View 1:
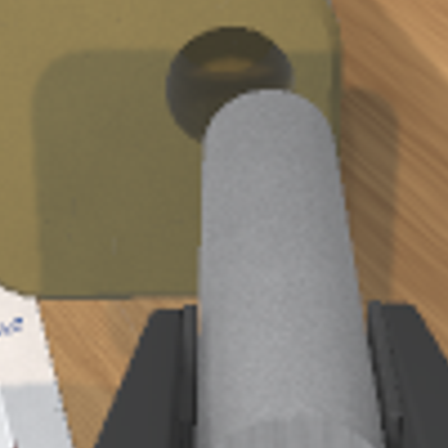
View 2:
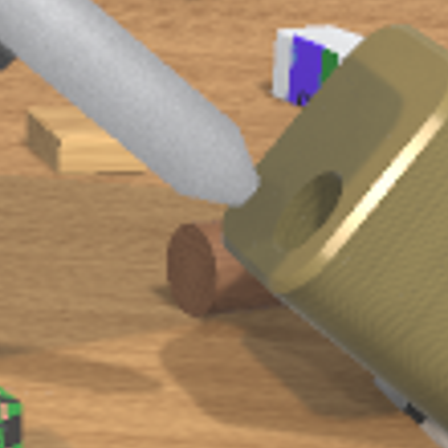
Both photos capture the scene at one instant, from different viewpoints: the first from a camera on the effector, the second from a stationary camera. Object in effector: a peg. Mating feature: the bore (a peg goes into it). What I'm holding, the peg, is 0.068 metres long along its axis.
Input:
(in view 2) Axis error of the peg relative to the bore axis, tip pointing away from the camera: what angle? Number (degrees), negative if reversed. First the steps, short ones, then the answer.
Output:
If it were straight, the peg would be seen about 66° from end-on
It's seen about 72° from end-on
Its rear end leans 72 - 66 = 6° further from the camera, so its tip points nearer to the camera
Final answer: -6
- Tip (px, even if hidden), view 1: (266, 115)
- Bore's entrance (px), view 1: (230, 89)
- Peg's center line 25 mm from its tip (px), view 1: (273, 217)
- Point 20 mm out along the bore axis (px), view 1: (235, 144)
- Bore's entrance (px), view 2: (307, 211)
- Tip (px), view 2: (247, 192)
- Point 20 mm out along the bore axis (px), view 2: (227, 145)
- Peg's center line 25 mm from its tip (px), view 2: (142, 103)
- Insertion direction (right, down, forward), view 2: [0.71, 0.58, 0.40]
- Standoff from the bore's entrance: 11.6 mm
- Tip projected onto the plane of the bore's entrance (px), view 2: (293, 230)
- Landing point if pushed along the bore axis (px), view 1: (262, 85)
